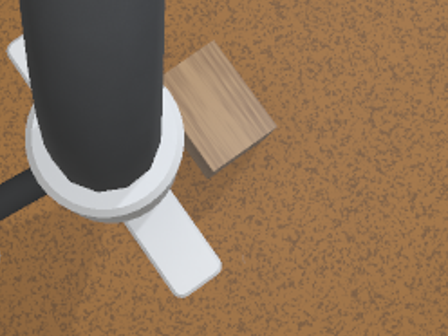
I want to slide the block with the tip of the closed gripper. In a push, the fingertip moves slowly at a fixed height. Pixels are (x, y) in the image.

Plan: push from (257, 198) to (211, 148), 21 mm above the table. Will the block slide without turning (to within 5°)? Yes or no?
No
